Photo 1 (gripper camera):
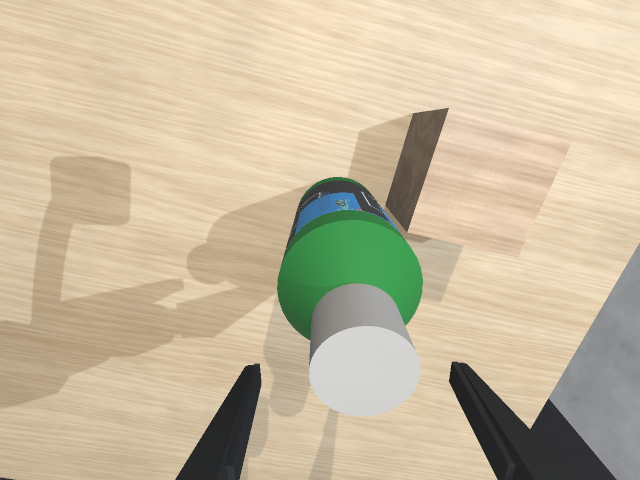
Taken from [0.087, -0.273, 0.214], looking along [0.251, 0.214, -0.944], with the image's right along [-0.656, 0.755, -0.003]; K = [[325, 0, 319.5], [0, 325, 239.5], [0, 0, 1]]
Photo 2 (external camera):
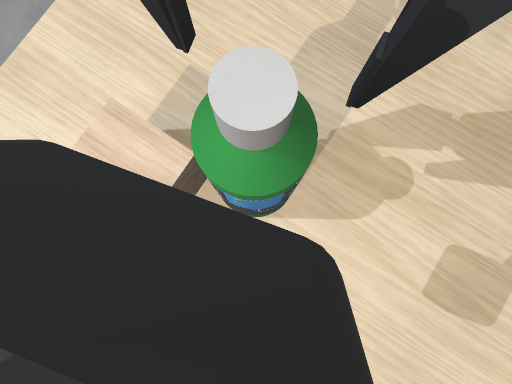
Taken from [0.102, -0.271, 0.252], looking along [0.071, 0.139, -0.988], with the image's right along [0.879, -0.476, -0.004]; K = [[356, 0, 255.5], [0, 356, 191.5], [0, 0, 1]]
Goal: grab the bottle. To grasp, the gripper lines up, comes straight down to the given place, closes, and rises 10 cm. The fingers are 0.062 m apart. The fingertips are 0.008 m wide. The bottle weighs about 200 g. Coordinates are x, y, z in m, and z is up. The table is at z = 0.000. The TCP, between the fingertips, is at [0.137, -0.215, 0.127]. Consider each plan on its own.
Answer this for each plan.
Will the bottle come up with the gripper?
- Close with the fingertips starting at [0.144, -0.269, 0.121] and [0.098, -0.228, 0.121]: No.
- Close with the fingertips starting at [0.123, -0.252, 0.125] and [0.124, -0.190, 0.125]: Yes.
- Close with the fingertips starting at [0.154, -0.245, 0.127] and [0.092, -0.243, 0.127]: No.
